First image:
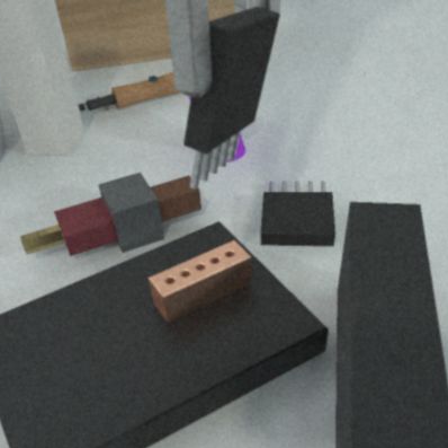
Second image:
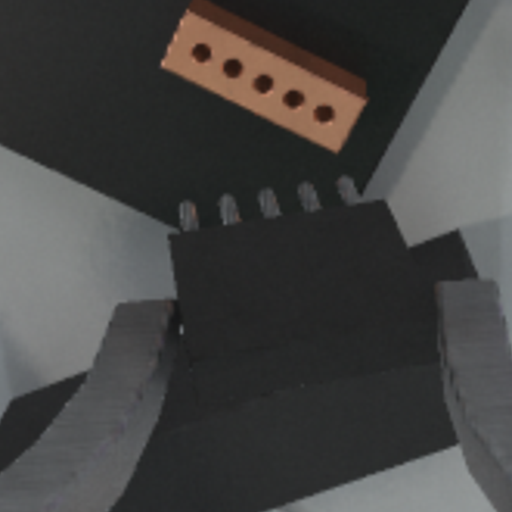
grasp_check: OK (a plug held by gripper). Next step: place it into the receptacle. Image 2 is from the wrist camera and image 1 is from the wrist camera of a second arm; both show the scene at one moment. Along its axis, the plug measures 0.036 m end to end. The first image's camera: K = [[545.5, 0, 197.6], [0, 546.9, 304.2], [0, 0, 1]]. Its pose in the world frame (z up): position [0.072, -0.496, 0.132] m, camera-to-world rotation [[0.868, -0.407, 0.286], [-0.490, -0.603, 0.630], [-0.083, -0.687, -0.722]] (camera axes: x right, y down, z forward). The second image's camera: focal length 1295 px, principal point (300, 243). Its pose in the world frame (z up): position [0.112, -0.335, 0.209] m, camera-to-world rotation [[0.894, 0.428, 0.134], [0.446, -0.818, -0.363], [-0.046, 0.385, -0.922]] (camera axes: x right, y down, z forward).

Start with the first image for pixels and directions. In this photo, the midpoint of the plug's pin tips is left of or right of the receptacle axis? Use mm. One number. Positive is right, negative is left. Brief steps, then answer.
Tip at (213, 172), receptacle at (200, 266)
Gap along the axis ≈ 32.3 mm
Pushed straight in, it lands at (220, 267)
Its miss has a component of 19.9 px right
Scale that way ≈ 3.39 px/mm
Offset = 19.9 / 3.39 = 5.9 mm
Final answer: 5.9
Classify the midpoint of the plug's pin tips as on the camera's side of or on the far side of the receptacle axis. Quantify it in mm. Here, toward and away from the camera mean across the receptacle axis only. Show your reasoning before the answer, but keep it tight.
The first image: tip at (213, 172), receptacle at (200, 266)
The second image: tip at (266, 195), receptacle at (263, 84)
Let g be the gap along the axis, d the offset away from the first image's camera, and s the offset to the right in the first image
s ≈ 5.9 mm
In the first image it looks 23.1 mm out along the axis: 0.74 g + 0.67 d - 0.02 s = 23.1
In the second image it looks 13.3 mm out along the axis: 0.28 g - 0.75 d + 0.59 s = 13.3
Solving: g = 32.3 mm, d = -1.0 mm
Final answer: camera's side, 1.0 mm
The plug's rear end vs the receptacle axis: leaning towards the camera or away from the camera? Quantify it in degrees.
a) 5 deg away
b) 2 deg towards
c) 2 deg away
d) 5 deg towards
a
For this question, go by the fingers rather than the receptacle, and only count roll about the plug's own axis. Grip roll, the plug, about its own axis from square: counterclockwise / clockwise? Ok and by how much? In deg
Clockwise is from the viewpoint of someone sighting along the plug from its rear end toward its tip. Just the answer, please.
clockwise, 1 deg
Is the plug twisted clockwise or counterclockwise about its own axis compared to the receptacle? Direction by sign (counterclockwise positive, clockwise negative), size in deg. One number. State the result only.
32
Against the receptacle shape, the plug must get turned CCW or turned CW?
CW
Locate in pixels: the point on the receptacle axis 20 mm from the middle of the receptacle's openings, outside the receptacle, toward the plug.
(194, 211)
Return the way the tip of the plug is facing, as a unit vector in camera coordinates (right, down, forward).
[-0.17, 0.75, 0.64]
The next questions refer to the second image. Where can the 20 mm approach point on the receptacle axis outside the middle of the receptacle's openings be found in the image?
(252, 125)
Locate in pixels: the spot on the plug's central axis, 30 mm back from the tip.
(308, 330)
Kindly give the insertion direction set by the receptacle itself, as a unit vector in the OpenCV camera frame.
[0.05, -0.38, 0.92]
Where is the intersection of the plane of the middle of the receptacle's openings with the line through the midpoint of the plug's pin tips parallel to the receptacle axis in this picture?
(281, 119)
